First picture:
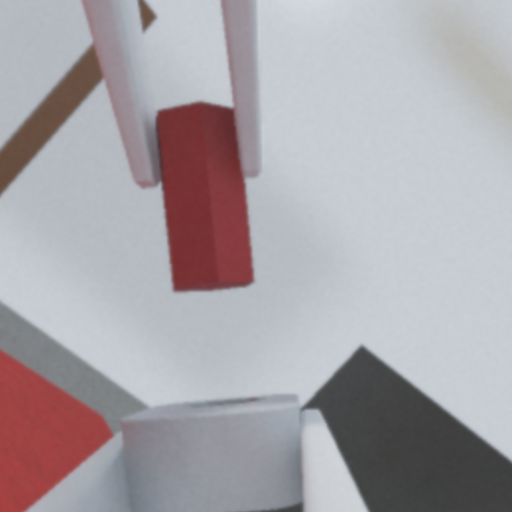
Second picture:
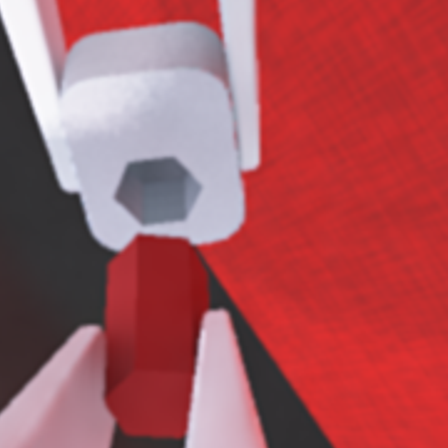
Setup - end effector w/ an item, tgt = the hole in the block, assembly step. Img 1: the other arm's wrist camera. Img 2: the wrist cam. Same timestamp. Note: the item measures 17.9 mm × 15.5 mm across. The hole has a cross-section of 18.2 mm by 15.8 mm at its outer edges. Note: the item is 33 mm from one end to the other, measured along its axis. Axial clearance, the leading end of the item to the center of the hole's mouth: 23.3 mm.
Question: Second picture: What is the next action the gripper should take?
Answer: Twist the item 15.9° counterclockwise, as seen from its rear end. Then slide it straight in.
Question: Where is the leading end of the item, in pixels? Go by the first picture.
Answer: (213, 287)
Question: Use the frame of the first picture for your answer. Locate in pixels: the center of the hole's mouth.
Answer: (224, 402)
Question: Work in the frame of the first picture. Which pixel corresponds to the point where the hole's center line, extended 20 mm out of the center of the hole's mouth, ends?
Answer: (214, 303)
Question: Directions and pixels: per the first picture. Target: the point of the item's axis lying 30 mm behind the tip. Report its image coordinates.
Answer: (197, 131)
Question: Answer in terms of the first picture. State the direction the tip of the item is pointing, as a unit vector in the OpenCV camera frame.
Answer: [0.09, 0.99, 0.13]
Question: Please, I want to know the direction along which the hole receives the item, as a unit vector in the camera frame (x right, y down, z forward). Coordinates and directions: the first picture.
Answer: [0.09, 0.99, 0.13]
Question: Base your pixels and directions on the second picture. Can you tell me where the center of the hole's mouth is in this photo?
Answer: (158, 192)
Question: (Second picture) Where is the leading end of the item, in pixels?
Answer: (158, 268)
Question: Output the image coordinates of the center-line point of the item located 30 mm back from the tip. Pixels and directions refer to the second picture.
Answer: (159, 392)
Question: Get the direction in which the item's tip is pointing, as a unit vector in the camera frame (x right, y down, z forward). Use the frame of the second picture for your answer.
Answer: [-0.06, -0.73, 0.69]
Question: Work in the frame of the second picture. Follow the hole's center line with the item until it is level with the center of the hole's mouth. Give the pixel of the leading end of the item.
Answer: (158, 192)
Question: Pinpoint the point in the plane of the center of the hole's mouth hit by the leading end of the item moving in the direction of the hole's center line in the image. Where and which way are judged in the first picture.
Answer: (224, 402)
